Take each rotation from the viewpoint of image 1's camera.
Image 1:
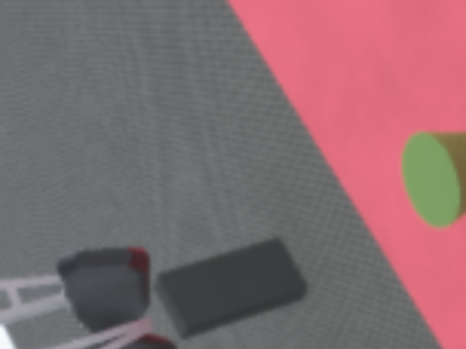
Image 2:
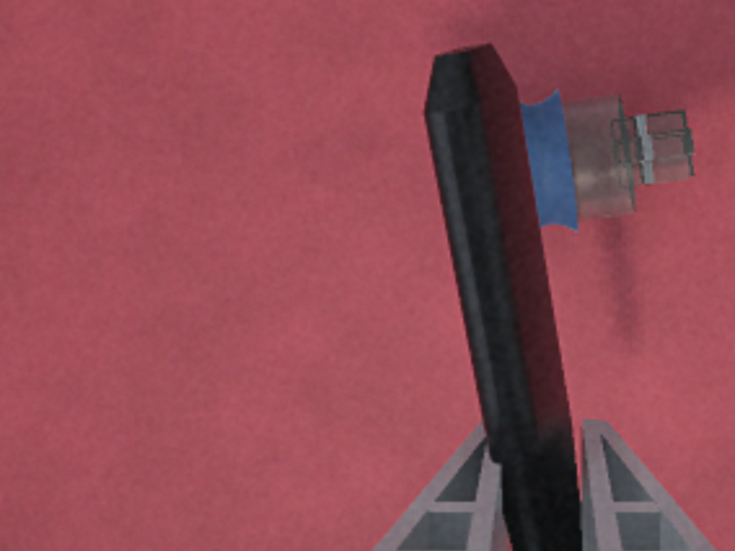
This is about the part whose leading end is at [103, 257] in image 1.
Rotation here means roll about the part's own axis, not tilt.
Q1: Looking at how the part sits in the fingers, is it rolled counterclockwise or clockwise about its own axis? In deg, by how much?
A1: Clockwise, 14°
